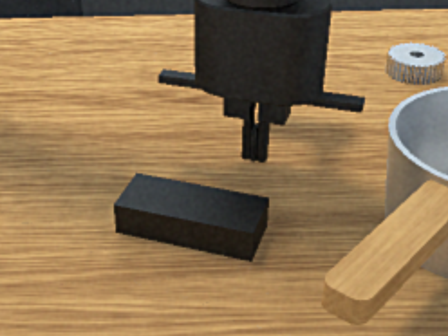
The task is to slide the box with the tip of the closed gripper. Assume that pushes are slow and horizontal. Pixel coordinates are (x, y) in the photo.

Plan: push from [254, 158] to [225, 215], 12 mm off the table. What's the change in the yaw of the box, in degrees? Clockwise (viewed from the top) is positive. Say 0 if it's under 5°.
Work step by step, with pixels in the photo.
In the photo, it goes mostly down.
The center of mass is at [191, 215].
The push's line passes right of the center of mass.
Pushing down, right of the center of mass, turns it clockwise.
Answer: 20
